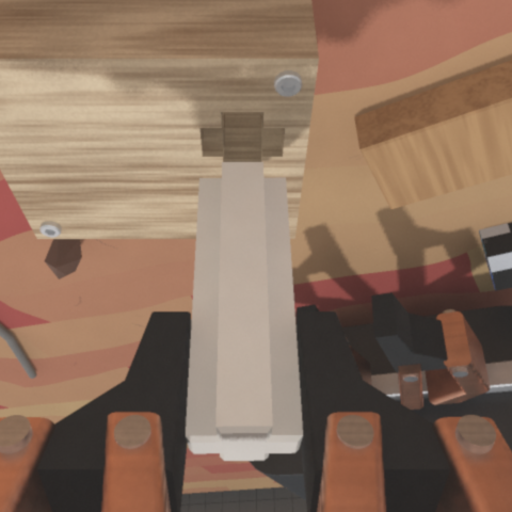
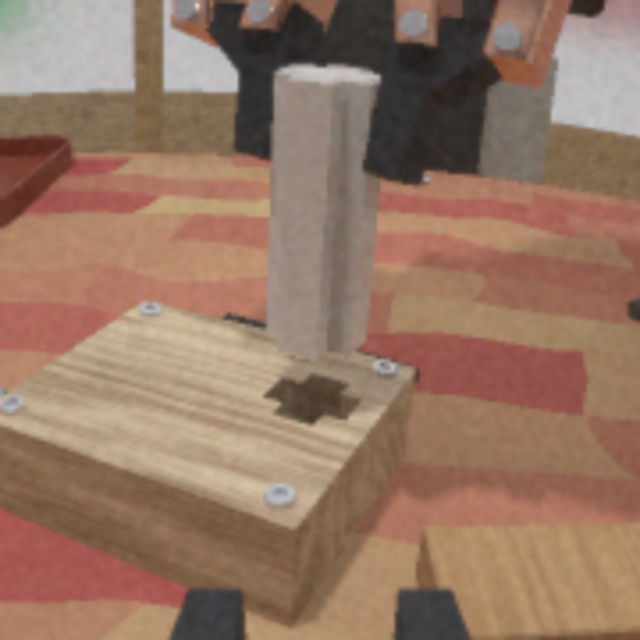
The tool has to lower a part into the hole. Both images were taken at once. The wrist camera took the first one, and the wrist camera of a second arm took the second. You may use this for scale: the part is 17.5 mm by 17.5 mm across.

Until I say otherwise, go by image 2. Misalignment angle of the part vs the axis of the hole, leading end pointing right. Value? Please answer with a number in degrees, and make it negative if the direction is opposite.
0
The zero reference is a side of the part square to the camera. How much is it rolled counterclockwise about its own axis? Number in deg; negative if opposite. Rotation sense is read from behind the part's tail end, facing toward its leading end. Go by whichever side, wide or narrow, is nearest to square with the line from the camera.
-23
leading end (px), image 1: (242, 187)
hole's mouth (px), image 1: (242, 142)
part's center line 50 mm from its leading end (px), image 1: (244, 435)
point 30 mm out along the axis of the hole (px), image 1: (242, 256)
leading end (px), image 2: (315, 341)
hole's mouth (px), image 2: (312, 398)
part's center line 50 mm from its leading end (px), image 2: (332, 81)
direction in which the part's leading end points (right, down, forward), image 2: [-0.06, 0.81, 0.59]
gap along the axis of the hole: 13.0 mm
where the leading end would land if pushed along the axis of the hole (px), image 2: (312, 398)
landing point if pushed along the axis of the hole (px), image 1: (242, 142)
